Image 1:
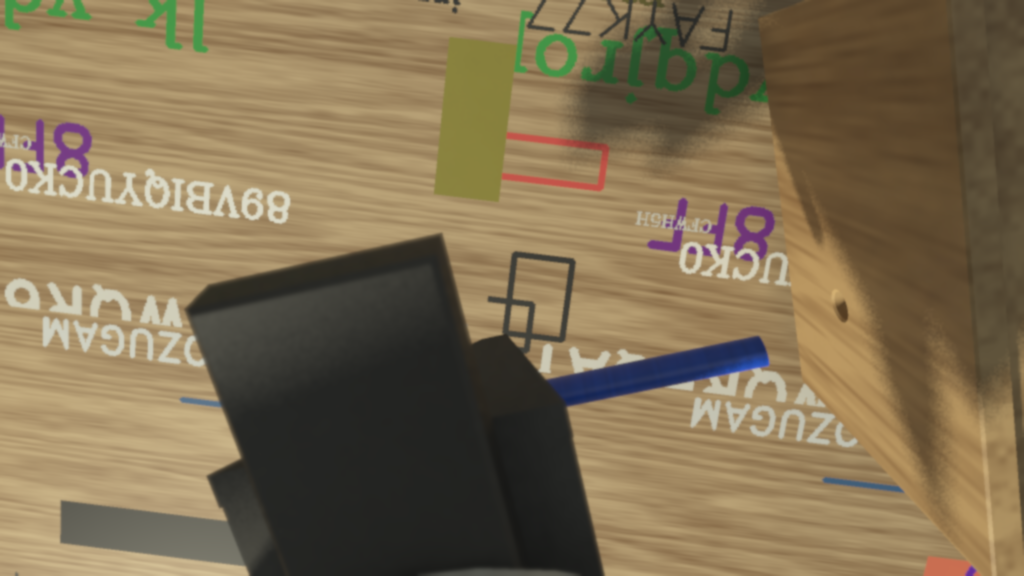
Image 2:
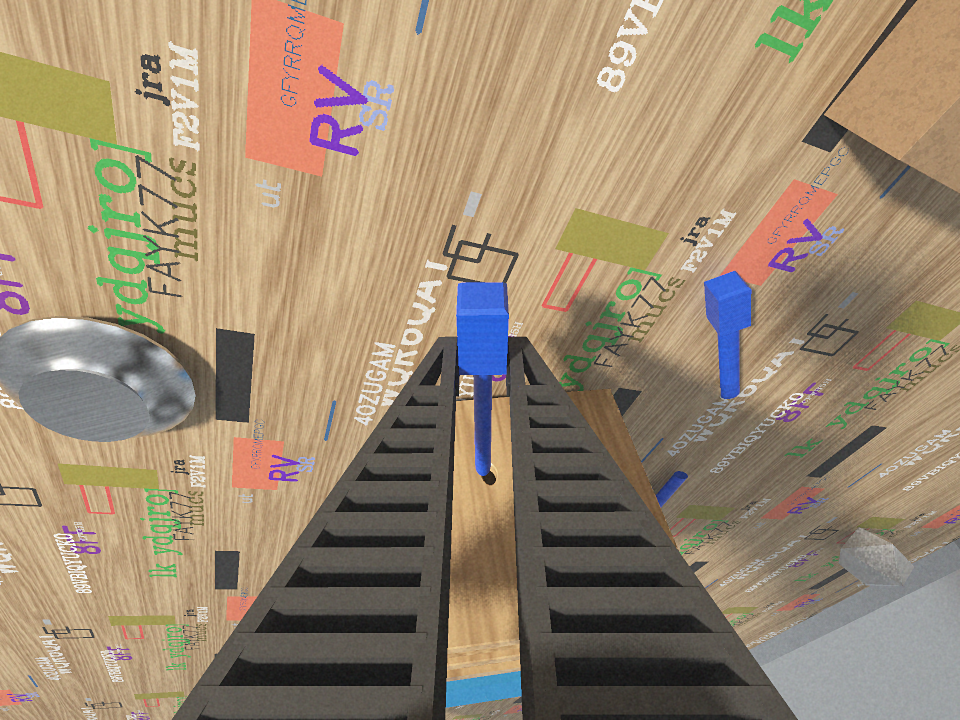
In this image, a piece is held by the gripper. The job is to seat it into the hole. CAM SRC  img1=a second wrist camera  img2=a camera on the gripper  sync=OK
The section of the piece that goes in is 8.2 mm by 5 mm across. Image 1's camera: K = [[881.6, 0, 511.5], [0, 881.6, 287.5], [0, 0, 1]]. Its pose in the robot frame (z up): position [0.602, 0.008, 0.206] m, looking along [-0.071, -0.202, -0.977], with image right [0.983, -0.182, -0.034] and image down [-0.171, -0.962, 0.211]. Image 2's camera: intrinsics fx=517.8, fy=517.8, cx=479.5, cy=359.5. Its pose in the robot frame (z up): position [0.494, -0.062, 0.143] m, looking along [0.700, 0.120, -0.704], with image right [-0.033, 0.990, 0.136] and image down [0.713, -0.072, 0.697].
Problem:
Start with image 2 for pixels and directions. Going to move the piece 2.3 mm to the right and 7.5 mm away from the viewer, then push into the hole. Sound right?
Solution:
Not yet. Swing the piece's tail end 2.2 degrees to the right, pivoting on its tip. Roll it 7.9 degrees anticlockwise, as seen from its tail end. Then make that move, and slide it straight in.
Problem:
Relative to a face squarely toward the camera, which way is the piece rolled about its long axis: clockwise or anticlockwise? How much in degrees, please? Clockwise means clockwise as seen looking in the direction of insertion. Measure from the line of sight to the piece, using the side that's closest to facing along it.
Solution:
0.0 degrees
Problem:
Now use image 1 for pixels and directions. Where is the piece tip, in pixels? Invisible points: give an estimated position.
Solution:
(762, 350)
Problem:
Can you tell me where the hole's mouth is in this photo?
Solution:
(839, 306)
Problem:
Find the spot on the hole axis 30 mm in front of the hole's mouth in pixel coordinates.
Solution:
(679, 332)
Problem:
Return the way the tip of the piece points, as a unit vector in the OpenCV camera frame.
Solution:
[0.97, -0.21, -0.08]
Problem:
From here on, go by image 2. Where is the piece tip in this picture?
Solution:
(483, 464)
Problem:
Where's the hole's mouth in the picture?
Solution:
(489, 473)
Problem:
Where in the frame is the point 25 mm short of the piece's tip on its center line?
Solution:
(482, 414)
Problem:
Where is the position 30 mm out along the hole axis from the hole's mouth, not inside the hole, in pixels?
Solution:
(493, 419)
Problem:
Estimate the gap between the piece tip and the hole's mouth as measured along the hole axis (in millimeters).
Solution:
16.4
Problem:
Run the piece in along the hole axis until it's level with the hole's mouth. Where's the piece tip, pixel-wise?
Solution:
(481, 492)
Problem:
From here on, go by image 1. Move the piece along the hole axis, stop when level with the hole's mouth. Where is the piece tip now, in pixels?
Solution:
(854, 335)
